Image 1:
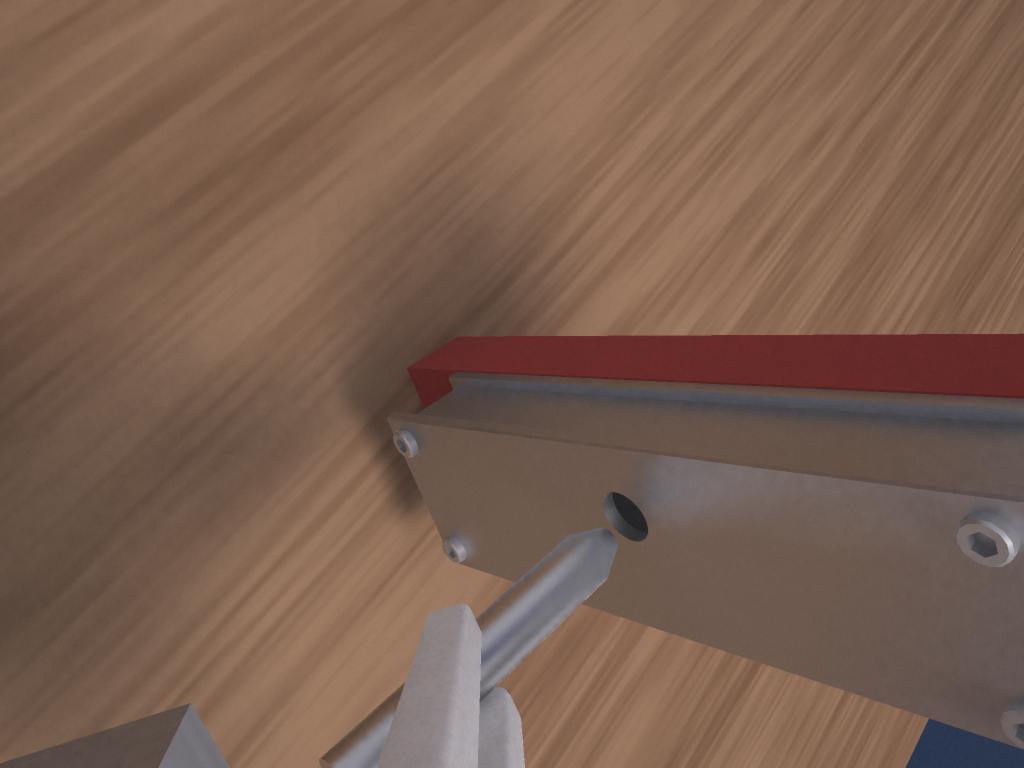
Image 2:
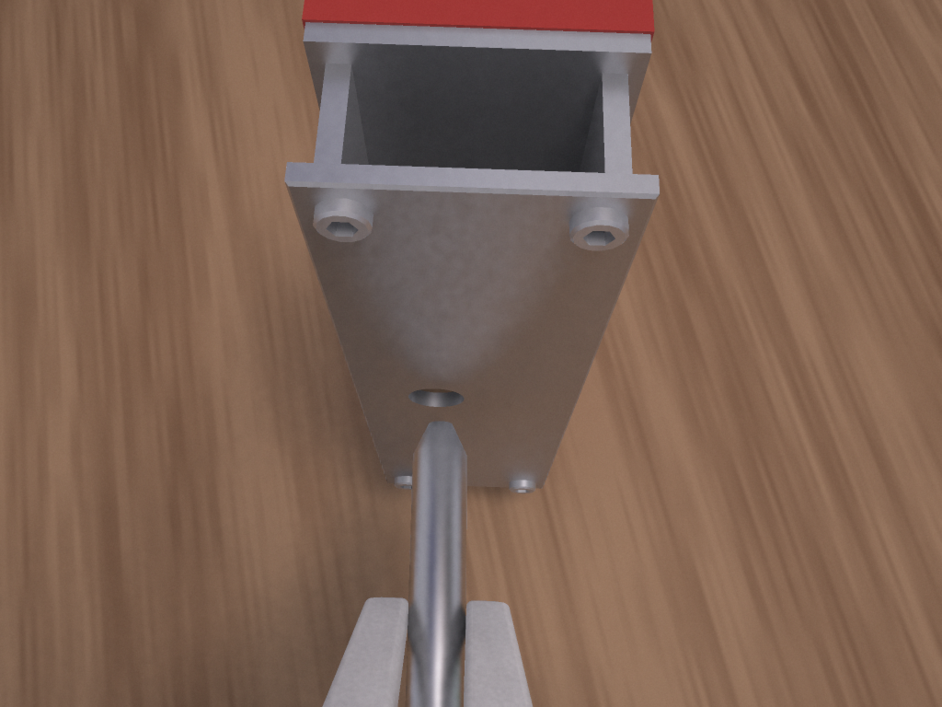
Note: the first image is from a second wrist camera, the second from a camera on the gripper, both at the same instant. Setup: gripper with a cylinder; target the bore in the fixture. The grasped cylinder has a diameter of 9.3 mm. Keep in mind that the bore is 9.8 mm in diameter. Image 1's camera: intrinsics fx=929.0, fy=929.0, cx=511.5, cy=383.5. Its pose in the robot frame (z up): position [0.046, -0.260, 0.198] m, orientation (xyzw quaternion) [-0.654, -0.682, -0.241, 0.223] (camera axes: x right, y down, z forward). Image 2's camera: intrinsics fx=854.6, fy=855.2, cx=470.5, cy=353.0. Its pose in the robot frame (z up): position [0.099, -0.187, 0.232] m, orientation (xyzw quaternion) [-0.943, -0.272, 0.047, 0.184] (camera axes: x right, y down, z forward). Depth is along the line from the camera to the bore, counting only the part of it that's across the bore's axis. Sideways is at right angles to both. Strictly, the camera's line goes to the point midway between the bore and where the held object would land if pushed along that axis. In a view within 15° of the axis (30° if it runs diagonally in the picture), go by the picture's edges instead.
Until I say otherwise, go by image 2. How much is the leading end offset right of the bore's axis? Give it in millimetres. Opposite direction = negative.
1.0
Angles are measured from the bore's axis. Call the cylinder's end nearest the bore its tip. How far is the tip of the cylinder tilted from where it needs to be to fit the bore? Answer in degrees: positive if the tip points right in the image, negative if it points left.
-2°
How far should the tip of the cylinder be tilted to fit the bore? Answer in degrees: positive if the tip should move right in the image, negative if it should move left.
+2°
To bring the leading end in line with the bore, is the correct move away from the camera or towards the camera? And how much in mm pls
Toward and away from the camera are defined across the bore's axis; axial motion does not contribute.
away, 0.1 mm
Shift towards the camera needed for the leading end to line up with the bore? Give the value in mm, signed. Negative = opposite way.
-0.1
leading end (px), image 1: [608, 538]
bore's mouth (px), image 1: [624, 516]
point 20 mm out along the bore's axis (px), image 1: [543, 587]
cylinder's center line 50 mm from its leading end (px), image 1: [376, 753]
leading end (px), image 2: [440, 424]
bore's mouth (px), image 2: [436, 398]
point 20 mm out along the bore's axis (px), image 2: [430, 511]
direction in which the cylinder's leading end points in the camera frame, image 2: [0.00, -0.93, 0.38]
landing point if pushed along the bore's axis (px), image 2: [441, 398]
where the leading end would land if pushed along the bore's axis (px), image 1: [626, 521]
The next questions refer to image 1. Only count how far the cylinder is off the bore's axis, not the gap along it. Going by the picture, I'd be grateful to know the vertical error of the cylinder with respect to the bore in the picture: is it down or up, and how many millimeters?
Down, 0.8 mm
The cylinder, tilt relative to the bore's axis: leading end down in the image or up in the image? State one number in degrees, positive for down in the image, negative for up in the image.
-2
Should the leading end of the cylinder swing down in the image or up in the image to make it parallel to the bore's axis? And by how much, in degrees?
down, 2 degrees
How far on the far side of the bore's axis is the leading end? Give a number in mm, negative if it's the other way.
0.5
